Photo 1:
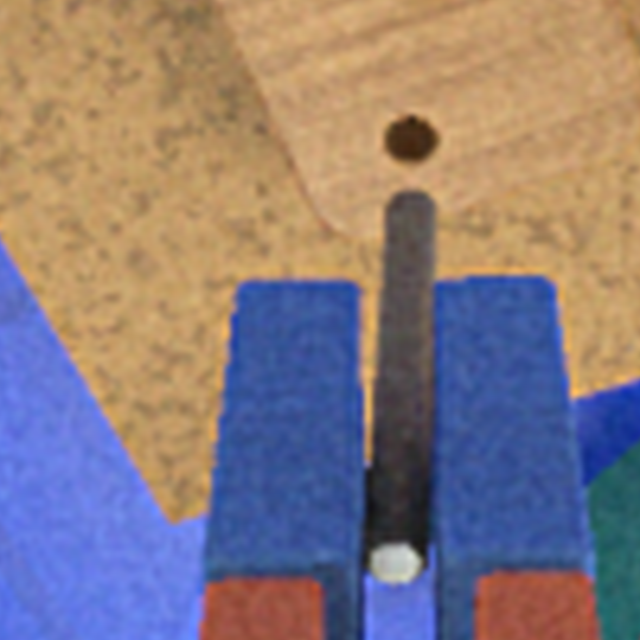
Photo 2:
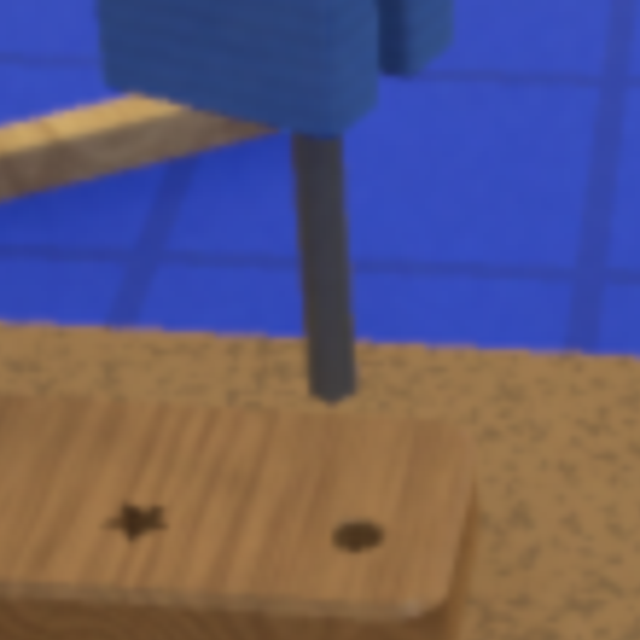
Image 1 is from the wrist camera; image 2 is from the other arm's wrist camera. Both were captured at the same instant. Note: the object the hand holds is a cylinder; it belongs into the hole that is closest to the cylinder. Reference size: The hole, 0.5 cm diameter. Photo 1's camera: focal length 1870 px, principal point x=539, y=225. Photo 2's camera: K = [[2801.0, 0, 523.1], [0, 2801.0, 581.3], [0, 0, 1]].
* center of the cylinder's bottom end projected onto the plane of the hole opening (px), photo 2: x=339, y=529
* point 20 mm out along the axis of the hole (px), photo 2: x=349, y=354
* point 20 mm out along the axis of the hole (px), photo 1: x=413, y=255
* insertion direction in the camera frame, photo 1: [-0.07, -0.52, 0.85]

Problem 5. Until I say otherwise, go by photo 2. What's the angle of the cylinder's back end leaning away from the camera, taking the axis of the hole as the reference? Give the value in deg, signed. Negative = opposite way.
-2
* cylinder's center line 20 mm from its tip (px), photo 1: x=405, y=340

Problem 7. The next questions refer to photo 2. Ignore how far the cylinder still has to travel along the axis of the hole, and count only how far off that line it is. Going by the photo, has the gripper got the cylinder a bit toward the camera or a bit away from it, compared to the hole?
A bit away from the camera, 1.0 mm.

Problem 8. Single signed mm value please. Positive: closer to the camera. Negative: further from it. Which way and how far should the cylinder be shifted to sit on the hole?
1.0
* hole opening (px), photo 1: x=410, y=141
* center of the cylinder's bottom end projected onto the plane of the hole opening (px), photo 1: x=409, y=123
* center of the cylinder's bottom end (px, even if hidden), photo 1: x=411, y=207
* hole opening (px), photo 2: x=357, y=534
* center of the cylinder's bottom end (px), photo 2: x=333, y=393
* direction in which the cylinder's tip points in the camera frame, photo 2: [0.01, 0.79, 0.61]

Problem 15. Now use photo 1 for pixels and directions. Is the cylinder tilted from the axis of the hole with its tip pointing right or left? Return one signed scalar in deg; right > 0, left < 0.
2

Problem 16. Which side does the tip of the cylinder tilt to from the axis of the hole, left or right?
right
